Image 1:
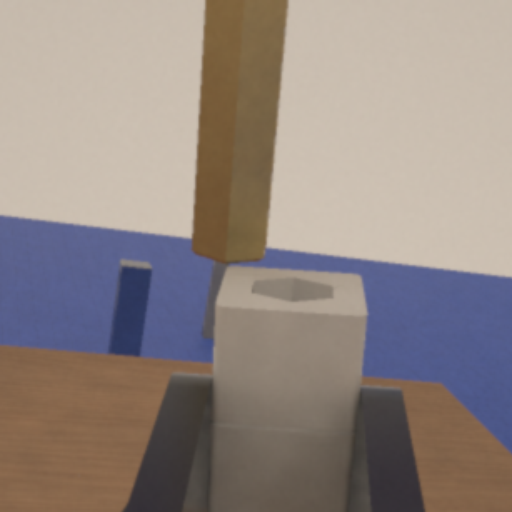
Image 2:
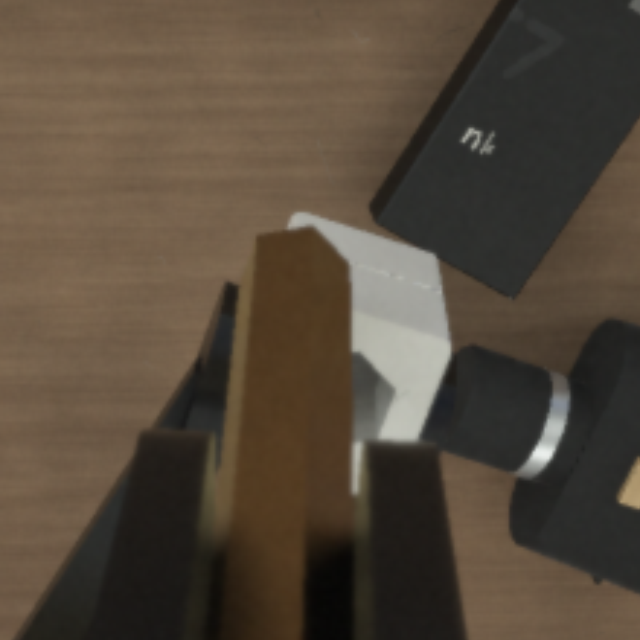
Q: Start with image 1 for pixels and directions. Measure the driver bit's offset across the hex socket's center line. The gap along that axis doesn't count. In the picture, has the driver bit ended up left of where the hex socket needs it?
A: Yes

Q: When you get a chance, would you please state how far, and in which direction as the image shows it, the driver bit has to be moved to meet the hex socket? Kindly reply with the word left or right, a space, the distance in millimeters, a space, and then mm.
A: right 7.3 mm

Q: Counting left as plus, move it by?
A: -7.3 mm

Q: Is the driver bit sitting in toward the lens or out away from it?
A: out

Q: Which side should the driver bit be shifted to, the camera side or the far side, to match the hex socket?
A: The camera side, 10.7 mm.

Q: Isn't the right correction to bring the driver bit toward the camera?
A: Yes

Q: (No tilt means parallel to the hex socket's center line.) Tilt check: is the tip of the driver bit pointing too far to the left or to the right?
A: left

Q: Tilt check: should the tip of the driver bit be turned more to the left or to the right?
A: right

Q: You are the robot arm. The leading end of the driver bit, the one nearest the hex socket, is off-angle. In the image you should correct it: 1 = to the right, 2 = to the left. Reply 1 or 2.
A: 1

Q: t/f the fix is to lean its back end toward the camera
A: false

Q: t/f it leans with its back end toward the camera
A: true
